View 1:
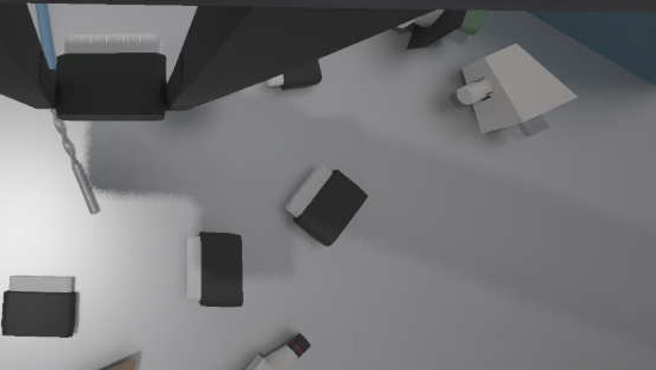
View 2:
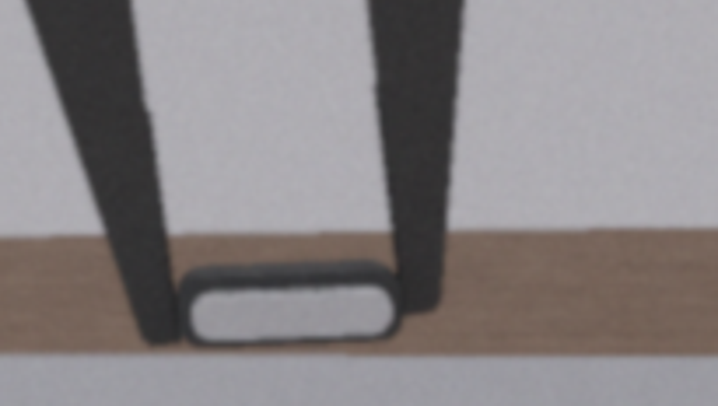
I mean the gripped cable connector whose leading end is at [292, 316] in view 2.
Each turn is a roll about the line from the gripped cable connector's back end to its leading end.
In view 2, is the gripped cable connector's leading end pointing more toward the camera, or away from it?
toward
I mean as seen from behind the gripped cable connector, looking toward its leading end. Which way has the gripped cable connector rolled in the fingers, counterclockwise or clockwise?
counterclockwise
